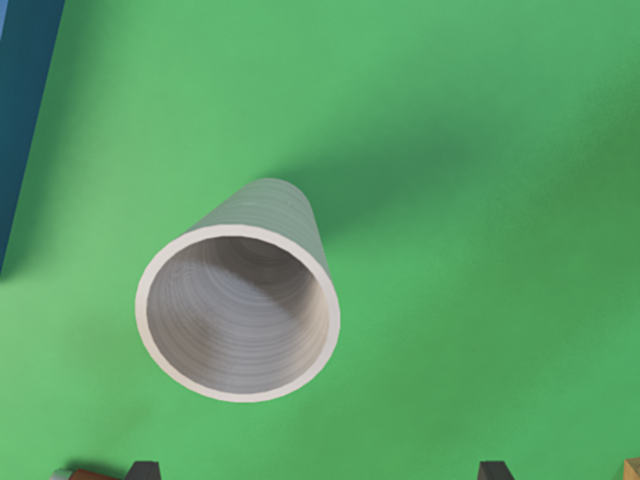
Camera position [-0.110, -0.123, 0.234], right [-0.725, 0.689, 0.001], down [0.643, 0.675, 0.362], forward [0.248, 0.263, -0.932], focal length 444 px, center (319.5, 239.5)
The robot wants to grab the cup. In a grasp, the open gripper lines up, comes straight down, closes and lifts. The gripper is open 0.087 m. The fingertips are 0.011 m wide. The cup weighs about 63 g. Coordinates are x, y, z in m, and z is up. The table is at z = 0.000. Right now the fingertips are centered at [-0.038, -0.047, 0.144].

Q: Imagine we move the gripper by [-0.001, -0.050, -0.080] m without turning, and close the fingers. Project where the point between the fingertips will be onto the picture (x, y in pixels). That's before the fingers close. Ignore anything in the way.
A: [237, 244]

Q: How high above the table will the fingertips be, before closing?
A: 0.063 m

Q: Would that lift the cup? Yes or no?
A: Yes

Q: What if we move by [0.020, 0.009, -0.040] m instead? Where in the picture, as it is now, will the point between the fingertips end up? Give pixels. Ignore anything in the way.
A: [297, 424]

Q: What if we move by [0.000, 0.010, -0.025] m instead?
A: [339, 428]

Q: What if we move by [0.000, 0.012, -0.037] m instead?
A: [341, 405]

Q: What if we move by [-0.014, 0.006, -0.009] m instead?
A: [368, 434]

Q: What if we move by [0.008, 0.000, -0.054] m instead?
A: [304, 369]

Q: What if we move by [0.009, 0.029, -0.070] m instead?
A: [349, 386]
